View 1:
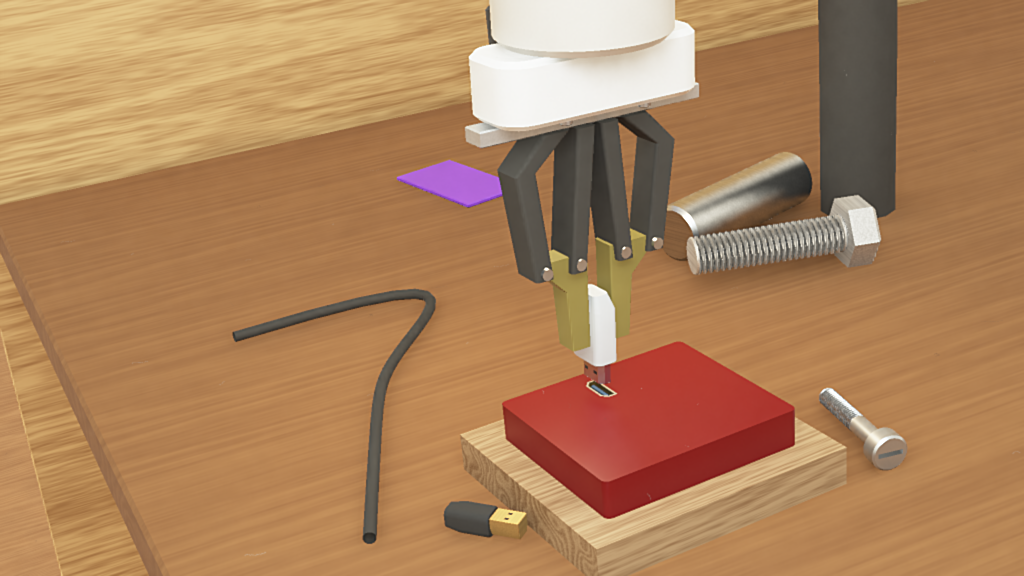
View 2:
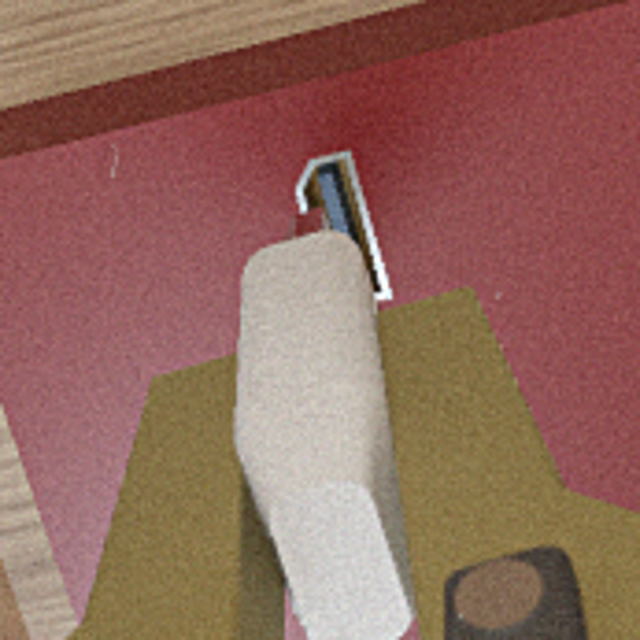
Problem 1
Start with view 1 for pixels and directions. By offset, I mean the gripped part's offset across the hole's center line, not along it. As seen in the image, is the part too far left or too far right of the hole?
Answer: Too far left
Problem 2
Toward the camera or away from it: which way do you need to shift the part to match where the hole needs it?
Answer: Away
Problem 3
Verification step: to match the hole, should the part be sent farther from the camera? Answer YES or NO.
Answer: YES
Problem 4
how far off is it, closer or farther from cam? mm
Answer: closer, 2 mm
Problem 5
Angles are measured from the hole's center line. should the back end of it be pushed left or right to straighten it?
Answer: left
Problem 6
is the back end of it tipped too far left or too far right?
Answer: right
